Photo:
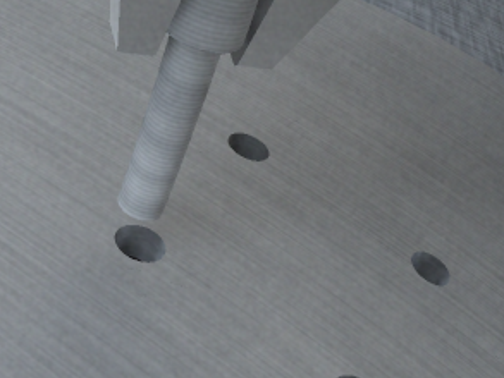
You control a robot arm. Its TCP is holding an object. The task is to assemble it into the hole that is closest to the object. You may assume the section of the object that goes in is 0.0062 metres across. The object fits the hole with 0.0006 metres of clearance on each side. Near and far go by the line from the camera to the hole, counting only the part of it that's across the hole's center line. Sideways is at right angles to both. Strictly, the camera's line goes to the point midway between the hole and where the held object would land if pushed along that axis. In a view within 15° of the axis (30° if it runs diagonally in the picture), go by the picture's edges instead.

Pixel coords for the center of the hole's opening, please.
(140, 243)
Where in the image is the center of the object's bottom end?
(140, 204)
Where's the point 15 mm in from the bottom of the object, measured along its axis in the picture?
(173, 110)
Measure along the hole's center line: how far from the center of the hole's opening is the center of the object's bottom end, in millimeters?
8.2 mm
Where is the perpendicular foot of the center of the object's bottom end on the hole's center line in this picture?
(157, 197)
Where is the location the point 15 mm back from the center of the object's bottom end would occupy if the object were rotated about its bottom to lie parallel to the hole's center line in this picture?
(172, 110)
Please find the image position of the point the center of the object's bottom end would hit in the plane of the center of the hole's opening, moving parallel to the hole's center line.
(124, 250)
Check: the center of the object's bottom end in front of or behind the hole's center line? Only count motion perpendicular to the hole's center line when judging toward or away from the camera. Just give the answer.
In front
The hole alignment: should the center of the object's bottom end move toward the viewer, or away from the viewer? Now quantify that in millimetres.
2.7 mm away
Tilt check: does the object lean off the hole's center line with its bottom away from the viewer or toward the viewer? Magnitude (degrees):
0.5° away
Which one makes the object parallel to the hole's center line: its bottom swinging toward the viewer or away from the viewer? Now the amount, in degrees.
0.5° toward
